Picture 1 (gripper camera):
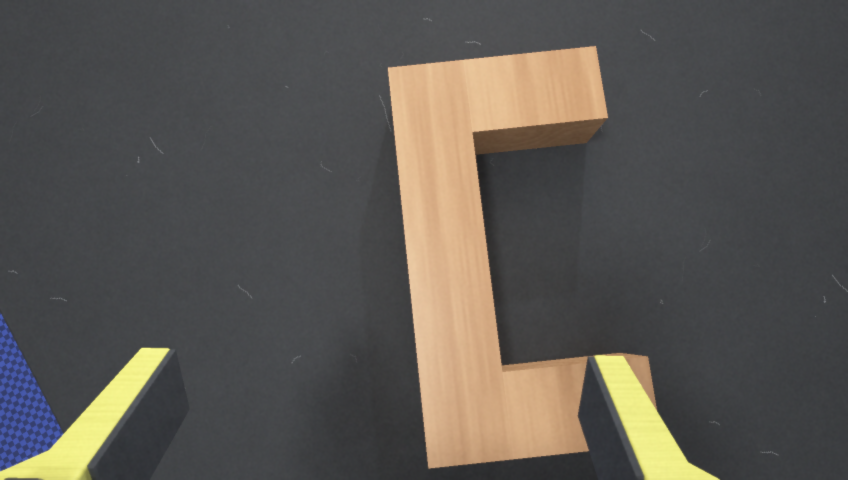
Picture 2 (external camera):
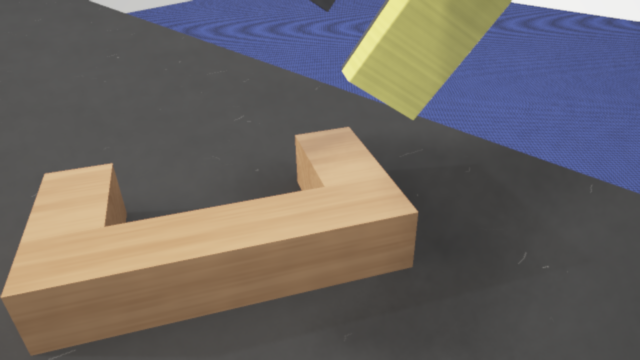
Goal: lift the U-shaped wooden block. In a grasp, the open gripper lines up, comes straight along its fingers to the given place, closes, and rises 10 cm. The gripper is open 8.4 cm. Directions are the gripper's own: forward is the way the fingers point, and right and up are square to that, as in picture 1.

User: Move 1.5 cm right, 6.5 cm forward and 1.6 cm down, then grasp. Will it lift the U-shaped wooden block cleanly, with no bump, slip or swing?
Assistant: No

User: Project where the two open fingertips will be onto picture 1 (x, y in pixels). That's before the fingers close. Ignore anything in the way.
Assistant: (319, 287) and (573, 291)
